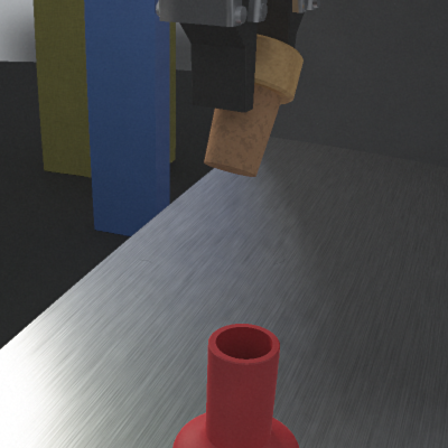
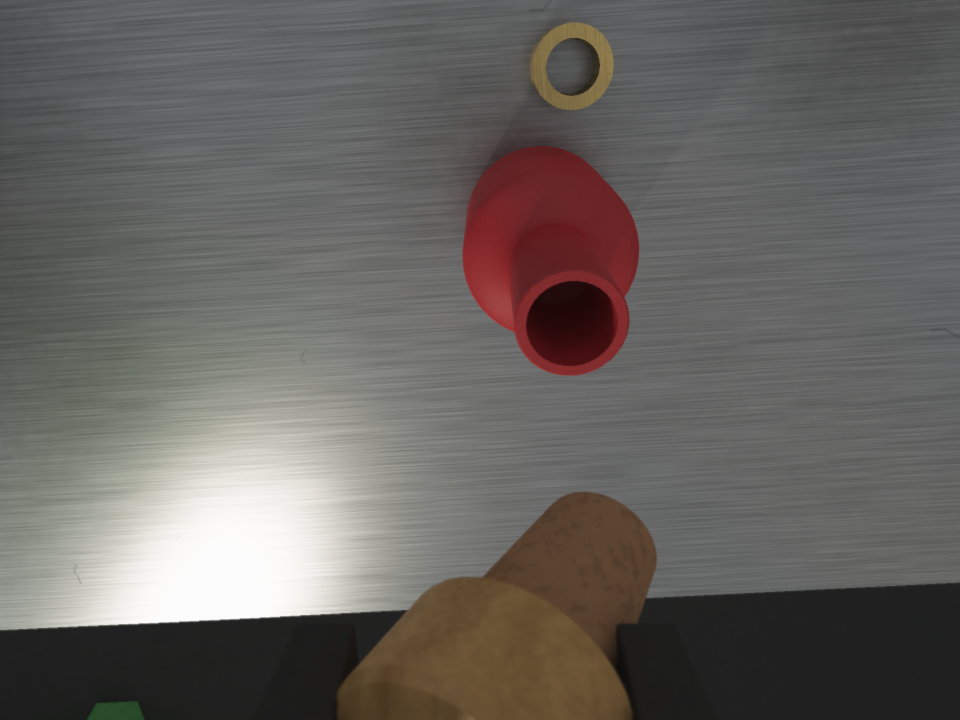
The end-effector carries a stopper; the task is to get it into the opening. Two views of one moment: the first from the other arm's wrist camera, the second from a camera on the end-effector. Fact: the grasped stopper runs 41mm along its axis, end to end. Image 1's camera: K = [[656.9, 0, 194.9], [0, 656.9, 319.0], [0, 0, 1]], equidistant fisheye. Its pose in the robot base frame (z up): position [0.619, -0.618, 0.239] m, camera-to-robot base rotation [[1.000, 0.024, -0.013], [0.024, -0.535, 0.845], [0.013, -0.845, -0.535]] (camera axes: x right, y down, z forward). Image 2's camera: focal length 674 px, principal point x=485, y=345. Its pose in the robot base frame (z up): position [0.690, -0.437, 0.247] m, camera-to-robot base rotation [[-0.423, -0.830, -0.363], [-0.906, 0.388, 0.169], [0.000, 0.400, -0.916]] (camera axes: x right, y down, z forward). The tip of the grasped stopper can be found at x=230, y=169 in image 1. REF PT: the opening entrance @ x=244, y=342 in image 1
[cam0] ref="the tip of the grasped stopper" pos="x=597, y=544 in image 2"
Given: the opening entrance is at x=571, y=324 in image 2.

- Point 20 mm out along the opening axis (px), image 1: x=247, y=292
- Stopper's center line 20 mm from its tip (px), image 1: x=246, y=108
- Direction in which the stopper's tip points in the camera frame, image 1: [-0.26, 0.96, 0.12]
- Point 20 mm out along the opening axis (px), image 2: x=584, y=363
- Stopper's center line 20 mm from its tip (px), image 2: x=538, y=641
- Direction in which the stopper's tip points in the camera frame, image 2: [0.48, -0.32, 0.82]
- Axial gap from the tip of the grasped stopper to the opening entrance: 60.0 mm
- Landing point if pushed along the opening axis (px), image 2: x=556, y=363
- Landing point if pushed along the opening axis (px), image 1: x=223, y=331
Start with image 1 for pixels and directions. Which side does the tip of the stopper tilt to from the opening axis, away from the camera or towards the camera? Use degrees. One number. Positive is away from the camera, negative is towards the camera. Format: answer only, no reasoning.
-26
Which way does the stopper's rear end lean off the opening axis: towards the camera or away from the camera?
Away
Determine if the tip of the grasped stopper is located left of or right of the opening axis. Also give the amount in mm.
7.4 mm left
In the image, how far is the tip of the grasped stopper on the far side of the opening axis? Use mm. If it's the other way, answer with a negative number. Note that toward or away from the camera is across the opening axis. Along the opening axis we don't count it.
6.2
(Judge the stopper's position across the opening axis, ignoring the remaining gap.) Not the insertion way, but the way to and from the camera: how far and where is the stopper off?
6.2 mm too far from the camera
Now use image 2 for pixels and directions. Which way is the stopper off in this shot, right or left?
It's off to the left.
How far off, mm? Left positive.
5.4 mm
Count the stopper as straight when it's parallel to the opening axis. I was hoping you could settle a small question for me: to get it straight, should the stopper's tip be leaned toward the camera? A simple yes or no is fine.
Yes
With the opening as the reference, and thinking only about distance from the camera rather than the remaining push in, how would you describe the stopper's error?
Further from the camera than the target
